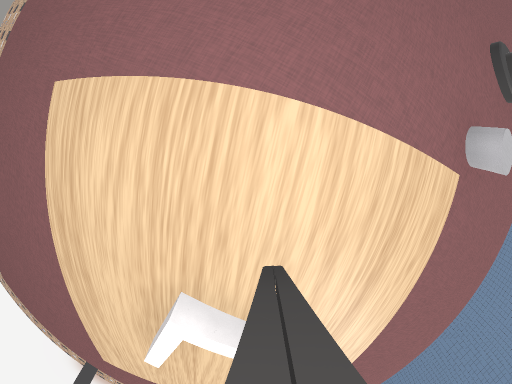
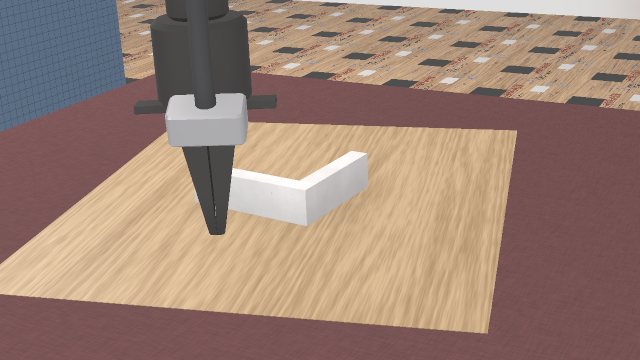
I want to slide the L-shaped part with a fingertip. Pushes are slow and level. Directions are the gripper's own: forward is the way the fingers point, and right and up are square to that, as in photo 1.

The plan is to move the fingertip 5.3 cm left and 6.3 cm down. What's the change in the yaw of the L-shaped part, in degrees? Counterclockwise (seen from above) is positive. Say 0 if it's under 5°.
14

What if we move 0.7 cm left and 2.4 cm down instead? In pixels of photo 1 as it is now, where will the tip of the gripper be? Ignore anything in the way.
(261, 295)

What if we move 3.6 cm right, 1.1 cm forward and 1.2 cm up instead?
(324, 240)
